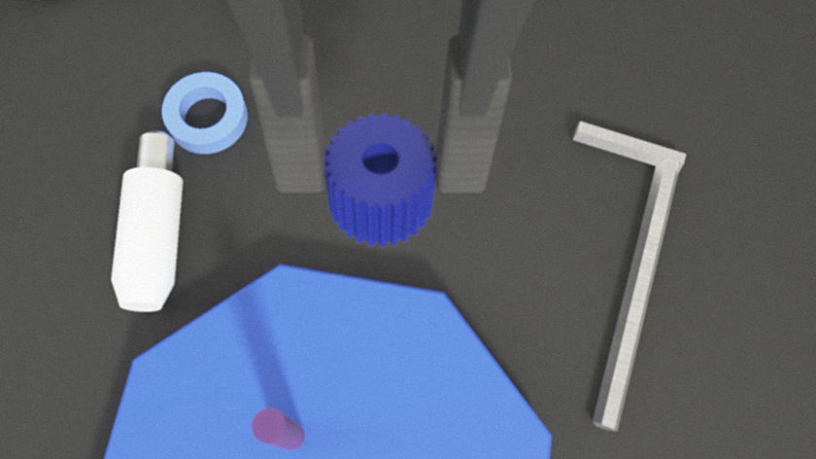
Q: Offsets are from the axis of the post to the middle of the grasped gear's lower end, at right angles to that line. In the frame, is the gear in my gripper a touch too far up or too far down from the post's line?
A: up

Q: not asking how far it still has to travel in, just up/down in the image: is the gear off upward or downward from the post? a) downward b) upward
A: b

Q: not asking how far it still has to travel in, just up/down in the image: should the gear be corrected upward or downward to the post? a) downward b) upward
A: a

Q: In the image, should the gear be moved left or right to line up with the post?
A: Left

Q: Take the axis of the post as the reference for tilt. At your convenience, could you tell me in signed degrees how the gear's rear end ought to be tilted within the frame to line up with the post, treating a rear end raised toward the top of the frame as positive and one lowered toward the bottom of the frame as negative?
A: -9.1°
